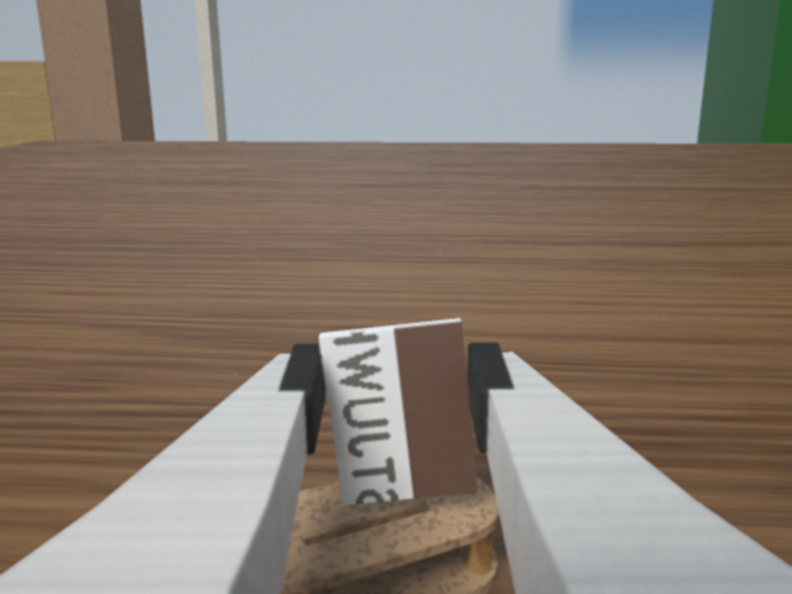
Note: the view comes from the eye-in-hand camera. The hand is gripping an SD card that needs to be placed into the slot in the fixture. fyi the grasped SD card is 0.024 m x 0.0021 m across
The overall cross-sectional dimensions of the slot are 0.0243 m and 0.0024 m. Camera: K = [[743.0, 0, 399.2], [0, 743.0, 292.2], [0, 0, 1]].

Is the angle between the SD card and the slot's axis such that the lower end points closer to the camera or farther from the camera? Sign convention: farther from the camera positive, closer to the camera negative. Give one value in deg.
-3

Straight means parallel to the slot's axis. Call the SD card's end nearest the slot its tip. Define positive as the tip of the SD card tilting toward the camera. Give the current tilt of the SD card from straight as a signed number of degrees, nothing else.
3

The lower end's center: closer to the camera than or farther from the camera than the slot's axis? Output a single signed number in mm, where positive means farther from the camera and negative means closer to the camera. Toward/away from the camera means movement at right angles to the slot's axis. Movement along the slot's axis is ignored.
0.2

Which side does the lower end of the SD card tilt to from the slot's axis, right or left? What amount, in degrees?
6° right

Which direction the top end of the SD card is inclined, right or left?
It is inclined to the left.

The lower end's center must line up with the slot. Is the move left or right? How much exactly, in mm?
7.4 mm left

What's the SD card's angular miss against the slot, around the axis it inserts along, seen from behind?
25 degrees clockwise

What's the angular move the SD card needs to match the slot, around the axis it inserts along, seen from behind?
25 degrees counterclockwise

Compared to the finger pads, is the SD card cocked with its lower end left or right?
Right
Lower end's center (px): (410, 496)
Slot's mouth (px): (369, 521)
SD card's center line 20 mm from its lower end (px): (398, 392)
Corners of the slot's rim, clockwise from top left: (303, 536), (426, 501), (432, 508), (307, 543)
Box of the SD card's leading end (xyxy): [343, 486, 477, 506]
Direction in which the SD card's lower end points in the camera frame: [0.11, 0.96, 0.26]

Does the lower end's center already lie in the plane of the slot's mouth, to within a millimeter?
No
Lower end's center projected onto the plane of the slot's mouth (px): (410, 520)
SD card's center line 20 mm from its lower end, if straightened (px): (410, 394)
